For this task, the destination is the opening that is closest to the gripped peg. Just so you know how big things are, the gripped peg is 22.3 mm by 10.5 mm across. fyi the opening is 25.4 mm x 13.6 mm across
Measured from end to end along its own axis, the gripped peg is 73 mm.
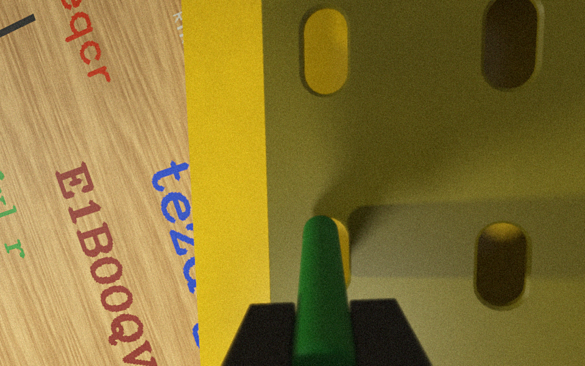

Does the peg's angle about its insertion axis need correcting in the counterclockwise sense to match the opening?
No.
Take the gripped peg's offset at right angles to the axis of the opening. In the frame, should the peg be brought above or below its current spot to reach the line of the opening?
Below
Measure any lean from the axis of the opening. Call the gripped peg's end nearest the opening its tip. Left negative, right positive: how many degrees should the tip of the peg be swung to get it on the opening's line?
11°
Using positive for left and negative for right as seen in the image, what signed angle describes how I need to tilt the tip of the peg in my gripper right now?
-11°
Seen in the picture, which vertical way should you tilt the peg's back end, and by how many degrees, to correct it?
Up, 3°
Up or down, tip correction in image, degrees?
Down 3°
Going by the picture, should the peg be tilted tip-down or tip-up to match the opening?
tip-down
